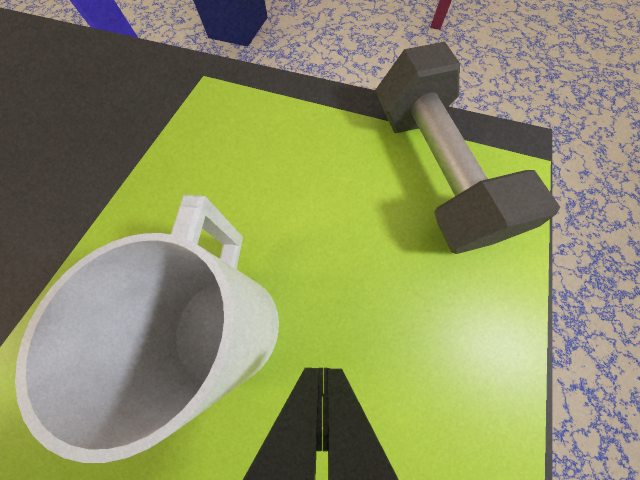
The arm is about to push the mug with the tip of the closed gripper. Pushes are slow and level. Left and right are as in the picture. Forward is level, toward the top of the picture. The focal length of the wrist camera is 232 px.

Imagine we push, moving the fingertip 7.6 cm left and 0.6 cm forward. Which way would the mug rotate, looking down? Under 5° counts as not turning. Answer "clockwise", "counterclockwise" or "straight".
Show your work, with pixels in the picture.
The push goes from [323, 374] to [166, 358].
In the picture, it goes mostly left.
The center of mass is at [202, 317]. Projected to the push's height, it's at [179, 316].
The push's line passes below the center of mass.
Pushing left, below the center of mass, turns it clockwise.
Answer: clockwise

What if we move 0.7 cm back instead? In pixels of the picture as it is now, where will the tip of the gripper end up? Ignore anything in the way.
[323, 391]

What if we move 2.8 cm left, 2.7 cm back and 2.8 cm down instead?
[271, 420]

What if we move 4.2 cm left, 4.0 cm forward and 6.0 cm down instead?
[269, 299]

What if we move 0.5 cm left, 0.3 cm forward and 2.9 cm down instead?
[315, 358]
